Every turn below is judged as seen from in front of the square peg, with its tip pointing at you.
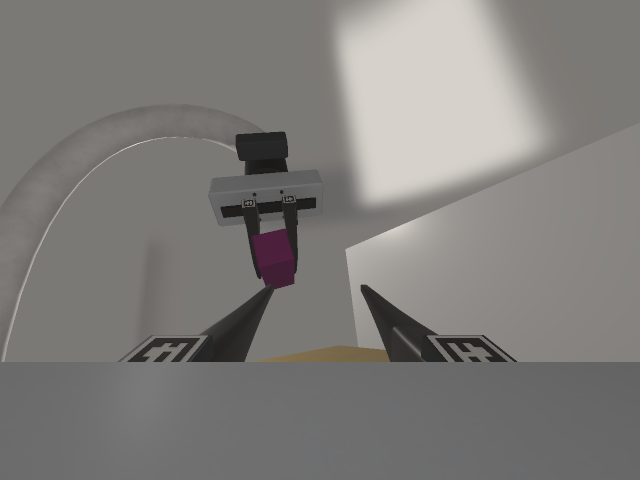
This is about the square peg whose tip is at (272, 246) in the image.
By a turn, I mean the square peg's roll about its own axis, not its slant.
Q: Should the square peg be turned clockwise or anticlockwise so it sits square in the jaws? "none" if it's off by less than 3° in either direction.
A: clockwise
